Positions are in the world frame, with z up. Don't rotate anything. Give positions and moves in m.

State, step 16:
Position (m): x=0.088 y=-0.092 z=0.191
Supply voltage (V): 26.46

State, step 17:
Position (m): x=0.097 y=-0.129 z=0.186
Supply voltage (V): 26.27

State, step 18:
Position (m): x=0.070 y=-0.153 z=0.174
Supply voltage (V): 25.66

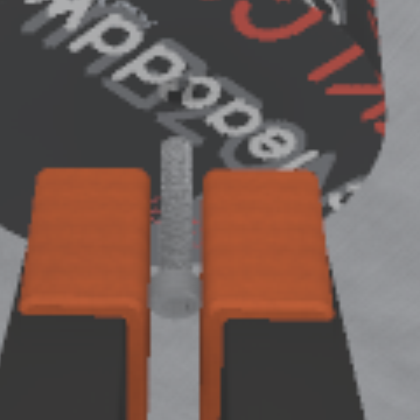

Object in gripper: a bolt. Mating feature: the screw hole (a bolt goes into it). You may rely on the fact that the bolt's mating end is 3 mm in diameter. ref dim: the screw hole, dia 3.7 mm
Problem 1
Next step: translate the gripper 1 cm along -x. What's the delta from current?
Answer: x=-0.010 y=0.000 z=0.000
